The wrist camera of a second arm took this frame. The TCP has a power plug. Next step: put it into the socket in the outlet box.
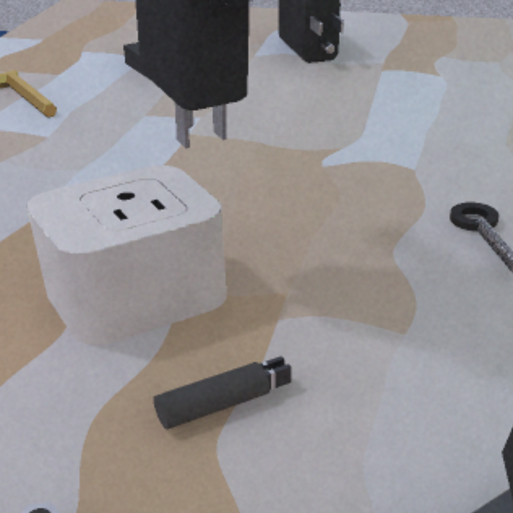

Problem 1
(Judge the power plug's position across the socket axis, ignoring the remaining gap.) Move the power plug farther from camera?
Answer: No
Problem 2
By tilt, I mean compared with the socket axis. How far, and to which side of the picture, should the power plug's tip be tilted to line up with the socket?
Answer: 2° to the right
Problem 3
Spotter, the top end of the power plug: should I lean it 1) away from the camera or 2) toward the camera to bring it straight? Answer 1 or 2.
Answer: 1
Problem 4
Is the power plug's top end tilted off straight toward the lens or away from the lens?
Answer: Toward the lens, 5 degrees.
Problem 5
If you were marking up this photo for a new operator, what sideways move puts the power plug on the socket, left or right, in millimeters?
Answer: Left, 21 mm
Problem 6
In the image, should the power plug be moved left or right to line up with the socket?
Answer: Left
